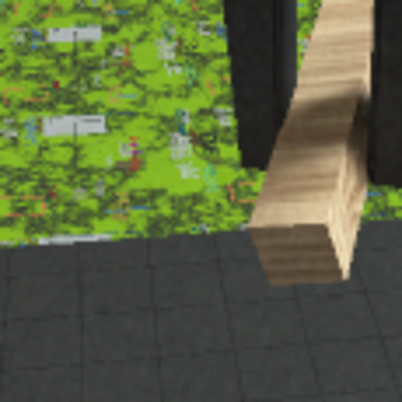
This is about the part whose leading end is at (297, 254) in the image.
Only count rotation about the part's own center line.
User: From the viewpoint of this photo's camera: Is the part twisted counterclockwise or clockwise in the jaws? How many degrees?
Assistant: Counterclockwise, 15°
